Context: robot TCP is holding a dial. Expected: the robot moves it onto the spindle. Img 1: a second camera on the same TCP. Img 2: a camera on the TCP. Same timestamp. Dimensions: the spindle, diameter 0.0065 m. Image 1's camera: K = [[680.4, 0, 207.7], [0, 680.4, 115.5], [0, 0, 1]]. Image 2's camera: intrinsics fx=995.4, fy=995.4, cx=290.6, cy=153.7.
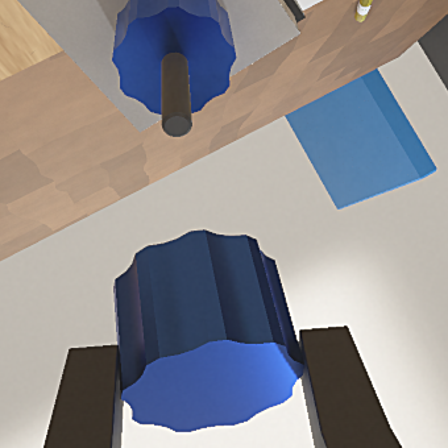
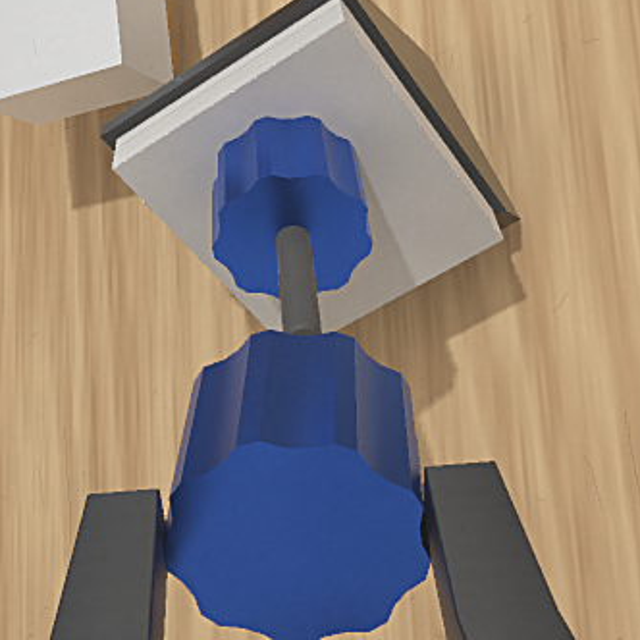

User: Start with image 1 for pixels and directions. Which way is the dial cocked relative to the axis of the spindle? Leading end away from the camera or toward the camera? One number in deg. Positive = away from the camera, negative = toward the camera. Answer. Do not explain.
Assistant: -9
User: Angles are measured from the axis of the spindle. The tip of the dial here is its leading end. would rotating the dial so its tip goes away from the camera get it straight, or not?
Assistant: yes
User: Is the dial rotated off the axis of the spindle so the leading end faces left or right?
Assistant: Left
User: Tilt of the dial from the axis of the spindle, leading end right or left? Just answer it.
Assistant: Left
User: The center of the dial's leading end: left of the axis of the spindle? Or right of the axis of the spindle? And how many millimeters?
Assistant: Right, 2.2 mm
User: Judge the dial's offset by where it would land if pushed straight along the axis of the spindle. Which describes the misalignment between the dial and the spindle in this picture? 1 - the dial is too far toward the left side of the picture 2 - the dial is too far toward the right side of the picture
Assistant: 2
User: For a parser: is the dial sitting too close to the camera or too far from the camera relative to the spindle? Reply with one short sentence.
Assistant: It is too far from the camera.
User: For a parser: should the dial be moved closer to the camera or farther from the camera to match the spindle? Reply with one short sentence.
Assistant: It should be moved closer to the camera.
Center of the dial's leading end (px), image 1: (195, 280)
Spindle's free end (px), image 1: (177, 126)
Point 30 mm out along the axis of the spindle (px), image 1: (180, 222)
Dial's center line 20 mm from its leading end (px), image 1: (213, 382)
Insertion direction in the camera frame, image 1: [-0.06, -0.55, 0.83]
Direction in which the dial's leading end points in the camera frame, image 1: [-0.16, -0.66, 0.73]
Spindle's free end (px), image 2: (303, 340)
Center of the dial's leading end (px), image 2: (301, 423)
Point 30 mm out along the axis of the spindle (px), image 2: (318, 490)
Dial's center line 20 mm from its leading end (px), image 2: (295, 539)
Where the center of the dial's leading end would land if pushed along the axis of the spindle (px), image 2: (287, 274)
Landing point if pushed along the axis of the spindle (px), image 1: (189, 178)
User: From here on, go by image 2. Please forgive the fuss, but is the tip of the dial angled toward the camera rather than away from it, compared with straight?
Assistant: No
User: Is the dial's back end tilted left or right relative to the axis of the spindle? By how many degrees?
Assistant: Left, 5°
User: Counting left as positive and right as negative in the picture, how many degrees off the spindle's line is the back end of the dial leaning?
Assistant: 5°
